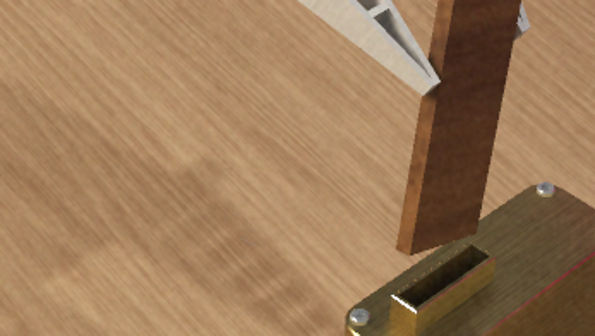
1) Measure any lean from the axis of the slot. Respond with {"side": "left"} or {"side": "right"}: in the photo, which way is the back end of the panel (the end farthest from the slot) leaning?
{"side": "right"}

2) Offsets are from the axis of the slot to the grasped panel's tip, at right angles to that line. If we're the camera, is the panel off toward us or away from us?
toward us

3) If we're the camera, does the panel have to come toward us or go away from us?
away from us

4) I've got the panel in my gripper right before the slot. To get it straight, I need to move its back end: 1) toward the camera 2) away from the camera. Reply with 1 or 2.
1

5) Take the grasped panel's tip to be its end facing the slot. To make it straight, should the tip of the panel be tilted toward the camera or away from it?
The tip should be tilted 18° away from the camera.

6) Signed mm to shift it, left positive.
-3.3 mm

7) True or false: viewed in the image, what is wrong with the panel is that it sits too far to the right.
False

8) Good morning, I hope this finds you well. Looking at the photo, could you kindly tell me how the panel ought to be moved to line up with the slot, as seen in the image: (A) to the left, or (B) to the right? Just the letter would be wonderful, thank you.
B
